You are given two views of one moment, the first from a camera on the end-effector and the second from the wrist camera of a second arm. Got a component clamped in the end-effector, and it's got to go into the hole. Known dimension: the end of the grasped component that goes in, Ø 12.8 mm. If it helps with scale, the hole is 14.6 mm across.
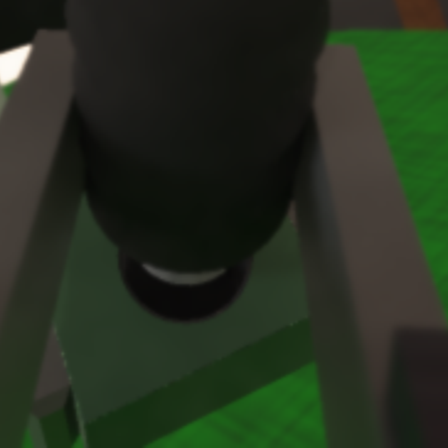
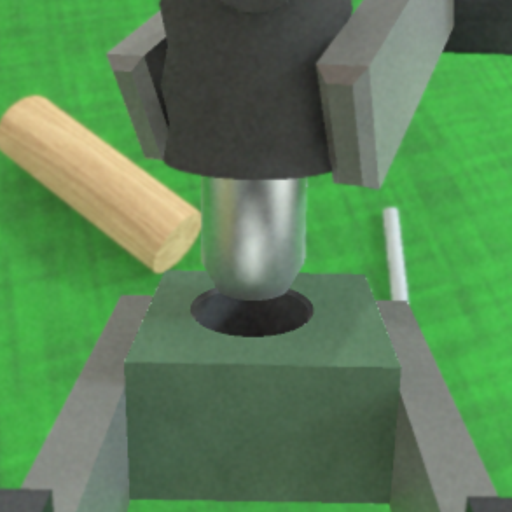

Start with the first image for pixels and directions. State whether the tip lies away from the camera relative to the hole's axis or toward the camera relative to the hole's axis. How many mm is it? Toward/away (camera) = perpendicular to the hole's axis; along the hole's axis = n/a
0.0 mm

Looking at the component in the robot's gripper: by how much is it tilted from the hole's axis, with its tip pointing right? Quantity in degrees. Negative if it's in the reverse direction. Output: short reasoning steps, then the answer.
Tip at [186, 239]
30 mm back along its center line: [194, 88]
If it were straight, that would be at [193, 88]
The difference has a component of 0.4 px right
At about 11.01 px/mm, that's 0.4 / 11.01 = 0.0 mm
Its tail end leans asin(0.0 / 30) = 0° that way
=> 0
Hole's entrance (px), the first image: [185, 252]
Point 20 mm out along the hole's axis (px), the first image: [190, 163]
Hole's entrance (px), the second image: [252, 307]
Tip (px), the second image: [252, 284]
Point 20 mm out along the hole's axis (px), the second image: [254, 153]
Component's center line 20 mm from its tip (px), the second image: [254, 127]
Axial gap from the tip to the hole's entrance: 3.1 mm
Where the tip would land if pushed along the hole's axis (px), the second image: [252, 307]
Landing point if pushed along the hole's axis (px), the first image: [185, 252]
